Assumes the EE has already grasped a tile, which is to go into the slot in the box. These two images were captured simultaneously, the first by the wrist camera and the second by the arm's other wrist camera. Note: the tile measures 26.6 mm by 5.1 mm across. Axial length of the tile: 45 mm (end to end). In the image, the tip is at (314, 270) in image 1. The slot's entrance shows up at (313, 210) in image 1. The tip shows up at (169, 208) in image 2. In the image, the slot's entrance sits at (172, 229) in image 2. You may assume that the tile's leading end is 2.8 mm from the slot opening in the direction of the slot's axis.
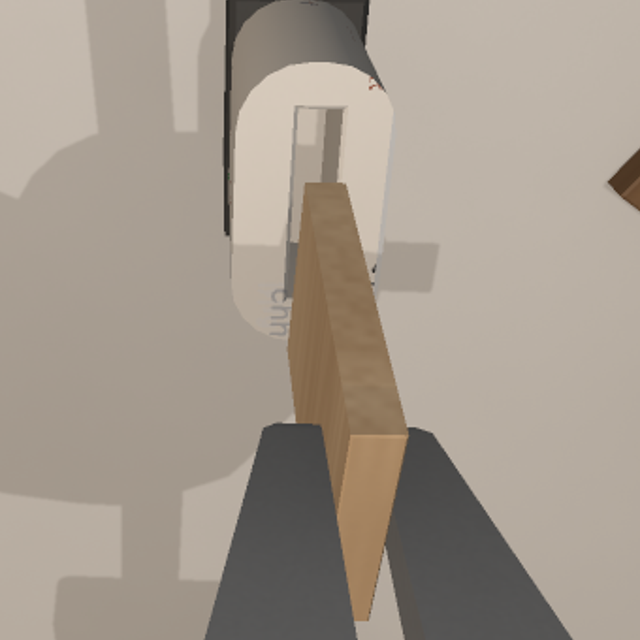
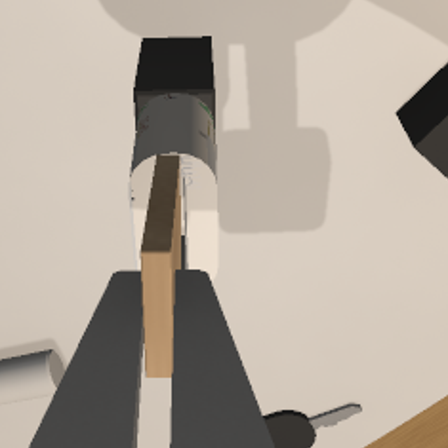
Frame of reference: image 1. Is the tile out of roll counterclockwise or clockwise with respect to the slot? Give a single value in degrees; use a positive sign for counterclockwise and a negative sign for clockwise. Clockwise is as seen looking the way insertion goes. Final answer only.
-1
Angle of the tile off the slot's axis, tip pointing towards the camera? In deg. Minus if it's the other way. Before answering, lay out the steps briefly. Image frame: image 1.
Tip at (314, 270)
30 mm back along its center line: (341, 427)
If it were straight, that would be at (338, 403)
The difference has a component of 25.2 px away from the camera
At about 7.52 px/mm, that's 25.2 / 7.52 = 3.4 mm
Its rear end leans asin(3.4 / 30) = 7° that way, so its tip points towards the camera
Final answer: +7
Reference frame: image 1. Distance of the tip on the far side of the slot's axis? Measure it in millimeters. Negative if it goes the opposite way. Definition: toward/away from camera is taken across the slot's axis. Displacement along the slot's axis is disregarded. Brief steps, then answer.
Image 1: tip at (314, 270), slot at (313, 210)
Image 2: tip at (169, 208), slot at (172, 229)
Let g be the gap along the axis, d the offset away from image 1's camera, and s the offset to the right in image 1
s ≈ -1.4 mm
In image 1 it looks 7.8 mm out along the axis: 0.42 g + 0.91 d + 0.01 s = 7.8
In image 2 it looks -4.7 mm out along the axis: 0.55 g - 0.8 d + 0.25 s = -4.7
Solving: g = 2.7 mm, d = 7.3 mm
Final answer: +7.3
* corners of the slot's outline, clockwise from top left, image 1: (298, 109), (343, 110), (327, 300), (286, 300)
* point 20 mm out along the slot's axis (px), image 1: (328, 284)
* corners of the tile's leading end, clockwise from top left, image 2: (156, 154), (180, 154), (181, 260), (159, 260)
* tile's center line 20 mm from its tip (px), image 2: (164, 250)
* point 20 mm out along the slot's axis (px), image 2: (170, 280)
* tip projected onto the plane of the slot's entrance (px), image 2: (169, 202)
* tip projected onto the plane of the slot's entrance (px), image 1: (312, 260)
